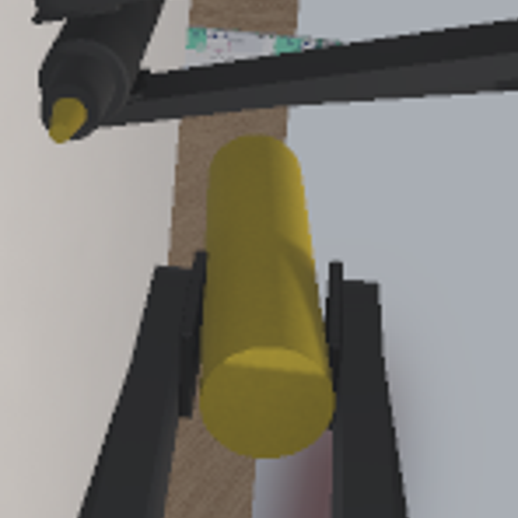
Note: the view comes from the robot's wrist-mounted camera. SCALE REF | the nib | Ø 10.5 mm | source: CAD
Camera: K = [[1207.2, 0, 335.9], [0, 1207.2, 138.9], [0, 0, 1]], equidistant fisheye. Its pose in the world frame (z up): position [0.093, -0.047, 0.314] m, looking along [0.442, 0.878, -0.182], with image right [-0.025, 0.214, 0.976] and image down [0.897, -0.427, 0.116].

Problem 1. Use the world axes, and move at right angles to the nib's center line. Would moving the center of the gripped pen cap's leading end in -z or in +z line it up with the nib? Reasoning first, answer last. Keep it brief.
Move right ≈ -28.4 mm, along [0.30, 0.20, 0.93]
Move away from the camera ≈ 7.9 mm, along [0.95, -0.06, -0.29]
z: -28.4 × 0.93 + 7.9 × -0.29 = -28.7 mm
=> -z
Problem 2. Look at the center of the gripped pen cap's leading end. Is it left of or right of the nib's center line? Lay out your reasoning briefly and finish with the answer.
Leading end at (254, 177), nib at (59, 134)
Gap along the axis ≈ 10.0 mm
Pushed straight on, it lands at (259, 144)
Its miss has a component of 194.6 px right
Scale that way ≈ 6.85 px/mm
Offset = 194.6 / 6.85 = 28.4 mm
=> Right
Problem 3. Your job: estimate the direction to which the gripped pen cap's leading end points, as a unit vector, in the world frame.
[0.09, 0.95, -0.29]
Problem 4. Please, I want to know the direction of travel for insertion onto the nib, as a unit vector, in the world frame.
[0.00, 0.98, -0.21]
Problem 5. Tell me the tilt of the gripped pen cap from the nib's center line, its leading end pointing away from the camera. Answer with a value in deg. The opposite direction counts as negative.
6
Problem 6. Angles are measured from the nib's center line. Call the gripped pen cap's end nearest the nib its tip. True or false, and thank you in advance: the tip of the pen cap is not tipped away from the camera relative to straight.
False
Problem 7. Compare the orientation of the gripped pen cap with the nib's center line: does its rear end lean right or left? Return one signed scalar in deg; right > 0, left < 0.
3
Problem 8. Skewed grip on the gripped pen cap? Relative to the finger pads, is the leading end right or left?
Left
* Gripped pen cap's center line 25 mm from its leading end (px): (259, 259)
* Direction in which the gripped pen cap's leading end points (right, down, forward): [-0.08, -0.36, 0.93]
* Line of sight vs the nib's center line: 29°
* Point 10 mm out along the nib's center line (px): (45, 165)
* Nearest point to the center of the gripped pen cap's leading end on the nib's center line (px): (44, 165)
